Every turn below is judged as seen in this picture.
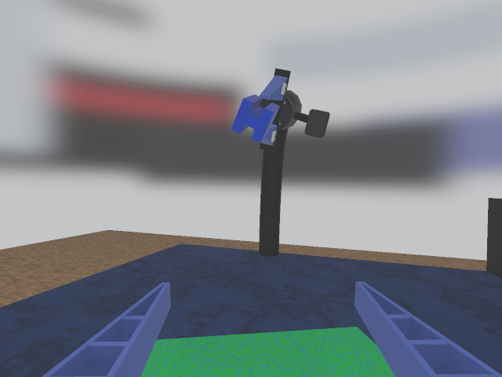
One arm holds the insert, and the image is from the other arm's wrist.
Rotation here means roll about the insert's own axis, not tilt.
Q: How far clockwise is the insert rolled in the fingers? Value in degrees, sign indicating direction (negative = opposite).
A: +13
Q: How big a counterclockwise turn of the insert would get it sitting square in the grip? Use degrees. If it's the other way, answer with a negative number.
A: +13
